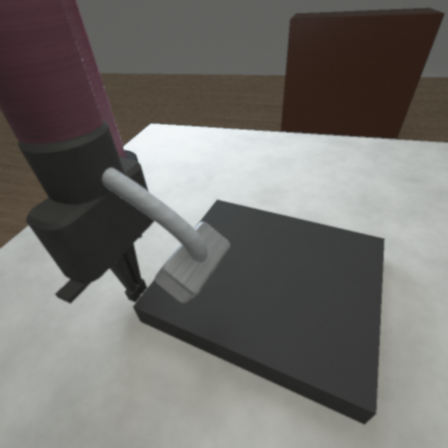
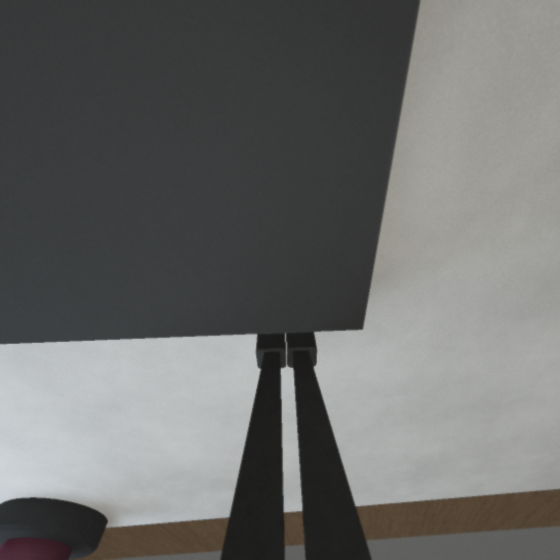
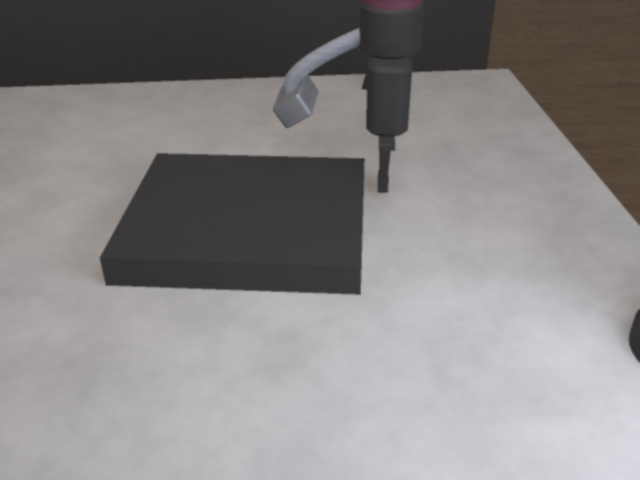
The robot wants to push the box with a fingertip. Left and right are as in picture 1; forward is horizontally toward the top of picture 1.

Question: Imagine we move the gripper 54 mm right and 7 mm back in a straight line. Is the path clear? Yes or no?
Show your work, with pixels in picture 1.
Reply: Path of the gripper's tip: (137, 293) to (185, 296)
Height above the table: 9 mm to 9 mm
After 15 mm, a finger hits the box at (152, 286).
Answer: No
